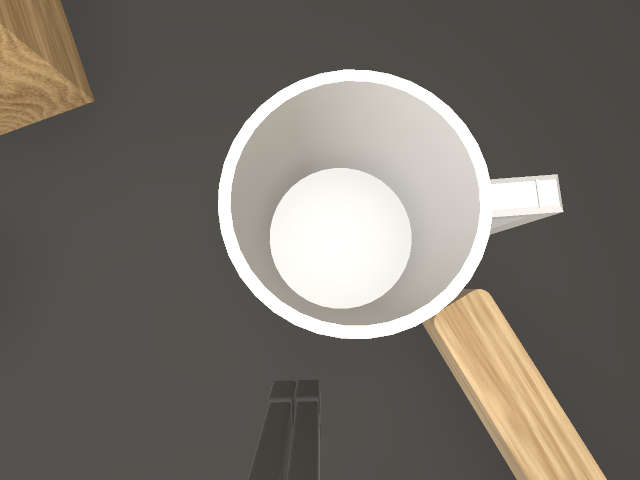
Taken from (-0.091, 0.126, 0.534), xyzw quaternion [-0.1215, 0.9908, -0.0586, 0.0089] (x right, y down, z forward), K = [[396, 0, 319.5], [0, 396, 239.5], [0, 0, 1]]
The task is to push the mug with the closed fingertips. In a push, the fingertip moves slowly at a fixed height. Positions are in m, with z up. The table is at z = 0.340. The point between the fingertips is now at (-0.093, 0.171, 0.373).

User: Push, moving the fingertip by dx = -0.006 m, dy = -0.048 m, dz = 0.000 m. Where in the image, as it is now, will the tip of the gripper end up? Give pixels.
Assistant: (340, 284)

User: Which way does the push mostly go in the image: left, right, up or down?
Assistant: up

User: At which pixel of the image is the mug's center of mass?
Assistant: (359, 225)

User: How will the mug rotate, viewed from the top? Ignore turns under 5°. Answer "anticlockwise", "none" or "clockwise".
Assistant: none

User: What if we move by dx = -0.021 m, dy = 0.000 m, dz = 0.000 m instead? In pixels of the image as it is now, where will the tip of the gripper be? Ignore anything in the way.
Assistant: (349, 413)
